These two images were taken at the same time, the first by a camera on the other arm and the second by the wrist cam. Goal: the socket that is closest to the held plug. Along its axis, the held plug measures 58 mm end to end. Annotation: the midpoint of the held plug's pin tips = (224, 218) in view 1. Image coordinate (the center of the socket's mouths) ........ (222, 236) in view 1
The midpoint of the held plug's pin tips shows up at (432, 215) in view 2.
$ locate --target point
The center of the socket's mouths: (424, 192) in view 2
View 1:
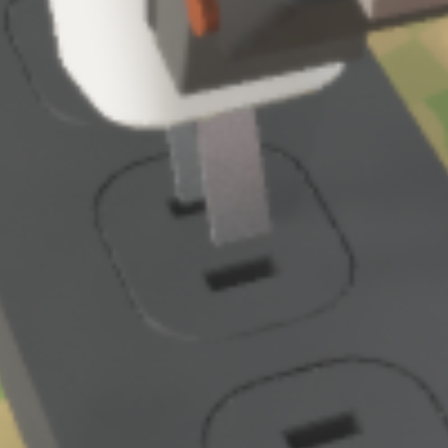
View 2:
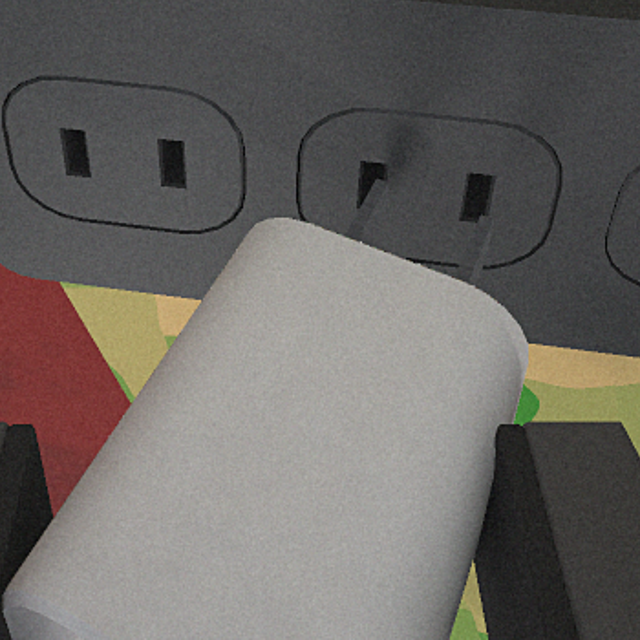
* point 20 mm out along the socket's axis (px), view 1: (215, 97)
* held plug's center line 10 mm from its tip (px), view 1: (211, 135)
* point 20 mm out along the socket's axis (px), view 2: (422, 332)
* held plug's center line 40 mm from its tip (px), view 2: (284, 527)
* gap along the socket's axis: 3.6 mm
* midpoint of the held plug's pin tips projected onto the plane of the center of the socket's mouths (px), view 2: (432, 193)
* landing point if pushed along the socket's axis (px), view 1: (225, 241)
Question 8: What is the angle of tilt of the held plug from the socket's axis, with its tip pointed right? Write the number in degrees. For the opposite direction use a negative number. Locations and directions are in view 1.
5
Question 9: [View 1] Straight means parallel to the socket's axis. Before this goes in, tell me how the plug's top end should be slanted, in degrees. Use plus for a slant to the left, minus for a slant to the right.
-5°
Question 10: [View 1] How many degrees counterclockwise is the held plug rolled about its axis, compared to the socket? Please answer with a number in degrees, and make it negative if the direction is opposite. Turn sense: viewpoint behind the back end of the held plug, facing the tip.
0
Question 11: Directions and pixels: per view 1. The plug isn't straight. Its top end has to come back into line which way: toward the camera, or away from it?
toward
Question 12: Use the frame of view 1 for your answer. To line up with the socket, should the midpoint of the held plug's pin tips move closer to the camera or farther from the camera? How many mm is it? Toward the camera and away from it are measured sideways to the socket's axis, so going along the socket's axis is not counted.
farther, 0.9 mm
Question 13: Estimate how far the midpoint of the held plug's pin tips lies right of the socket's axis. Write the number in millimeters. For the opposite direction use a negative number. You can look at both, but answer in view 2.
0.9
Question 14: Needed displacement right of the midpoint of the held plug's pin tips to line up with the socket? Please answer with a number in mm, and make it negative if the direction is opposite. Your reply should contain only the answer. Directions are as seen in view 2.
-0.9
